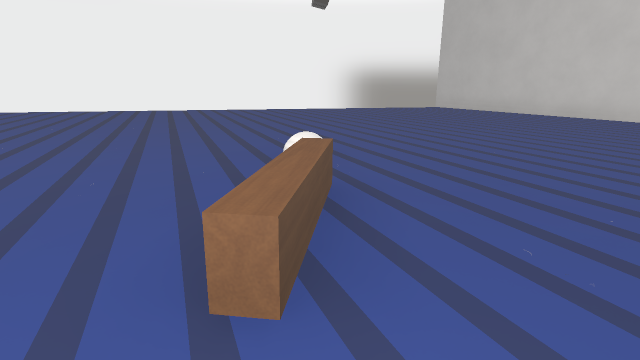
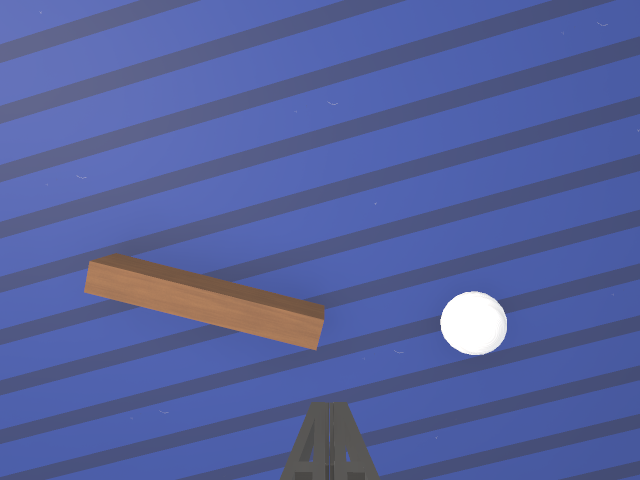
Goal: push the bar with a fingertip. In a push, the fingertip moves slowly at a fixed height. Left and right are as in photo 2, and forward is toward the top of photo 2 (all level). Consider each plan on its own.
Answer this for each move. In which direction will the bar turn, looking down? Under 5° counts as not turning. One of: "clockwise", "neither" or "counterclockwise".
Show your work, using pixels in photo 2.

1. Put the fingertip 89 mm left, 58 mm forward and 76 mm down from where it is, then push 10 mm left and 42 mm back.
Center of mass: [211, 299]
Path: [166, 230] to [151, 303]
Looking along the push, its line passes 30 mm right of the center of mass.
Pushing on the right turns it counterclockwise.
Answer: counterclockwise

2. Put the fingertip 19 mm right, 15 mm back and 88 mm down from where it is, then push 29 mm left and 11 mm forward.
Center of mass: [211, 299]
Path: [360, 351] to [311, 333]
The line of the push goes through the center of mass.
That leaves almost no lever to turn it.
Answer: neither

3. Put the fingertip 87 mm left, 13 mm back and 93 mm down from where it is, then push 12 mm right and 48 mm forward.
Center of mass: [211, 299]
Path: [186, 343] to [202, 265]
Looking along the push, its line passes 11 mm left of the center of mass.
Pushing on the left turns it clockwise.
Answer: clockwise

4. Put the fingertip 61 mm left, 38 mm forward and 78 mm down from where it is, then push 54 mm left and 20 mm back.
Center of mass: [211, 299]
Path: [218, 265] to [125, 299]
Looking along the push, its line passes 18 mm right of the center of mass.
Pushing on the right turns it counterclockwise.
Answer: counterclockwise

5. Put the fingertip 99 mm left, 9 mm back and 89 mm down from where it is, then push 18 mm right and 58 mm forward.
Center of mass: [211, 299]
Path: [165, 338] to [190, 243]
Looking along the push, its line passes 21 mm left of the center of mass.
Pushing on the left turns it clockwise.
Answer: clockwise
